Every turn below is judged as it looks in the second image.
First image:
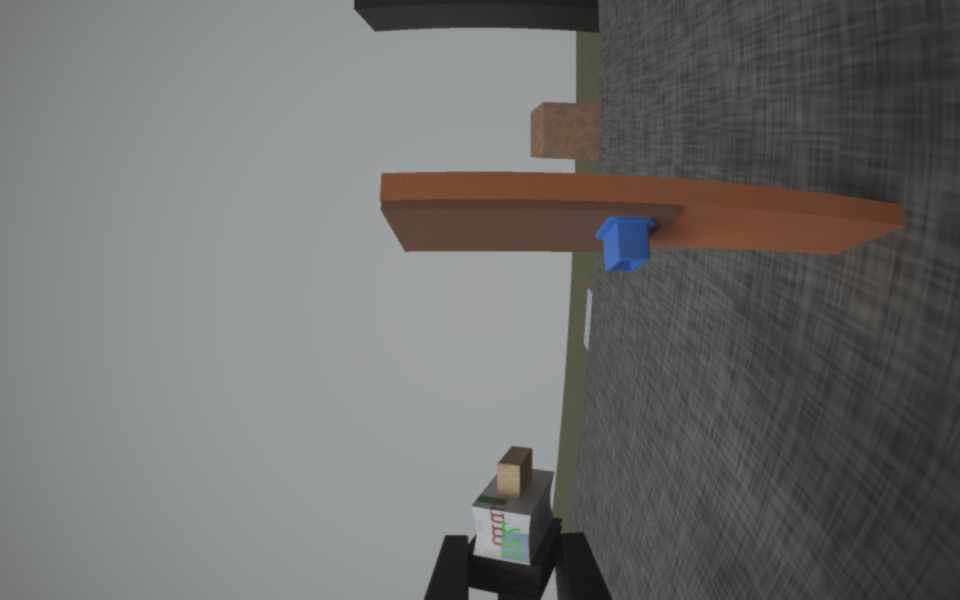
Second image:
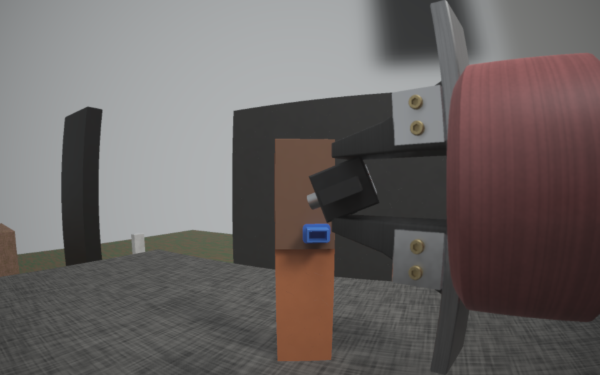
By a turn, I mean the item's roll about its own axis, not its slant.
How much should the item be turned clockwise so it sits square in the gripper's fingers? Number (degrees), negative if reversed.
21
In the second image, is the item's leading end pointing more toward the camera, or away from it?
away
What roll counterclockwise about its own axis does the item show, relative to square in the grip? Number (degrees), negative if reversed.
21
